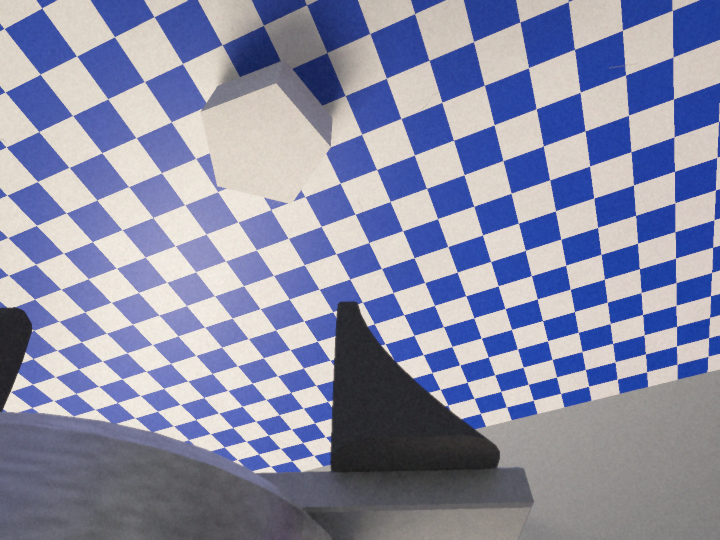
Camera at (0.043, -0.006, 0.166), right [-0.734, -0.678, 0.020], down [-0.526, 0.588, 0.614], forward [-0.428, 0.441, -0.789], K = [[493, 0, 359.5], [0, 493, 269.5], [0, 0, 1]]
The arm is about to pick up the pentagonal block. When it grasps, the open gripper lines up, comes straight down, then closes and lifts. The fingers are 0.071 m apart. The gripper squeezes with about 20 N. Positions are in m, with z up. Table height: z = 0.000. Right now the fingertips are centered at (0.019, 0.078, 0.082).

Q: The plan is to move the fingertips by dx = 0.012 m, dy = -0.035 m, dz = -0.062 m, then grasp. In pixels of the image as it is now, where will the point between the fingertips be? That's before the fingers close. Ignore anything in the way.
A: (264, 80)

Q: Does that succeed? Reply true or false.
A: false
